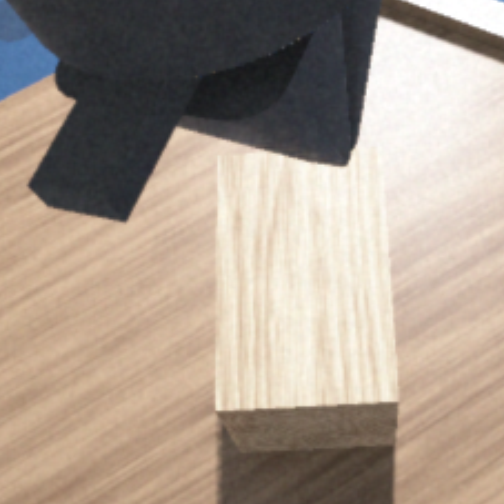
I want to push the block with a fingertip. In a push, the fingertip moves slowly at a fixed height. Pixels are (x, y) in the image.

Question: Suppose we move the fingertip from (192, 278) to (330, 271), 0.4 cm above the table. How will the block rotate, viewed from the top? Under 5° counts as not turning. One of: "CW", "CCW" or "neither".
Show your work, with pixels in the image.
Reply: In the image, it goes mostly right.
The center of mass is at (309, 304). Projected to the push's height, it's at (313, 327).
The push's line passes above the center of mass.
Pushing right, above the center of mass, turns it clockwise.
Answer: CW
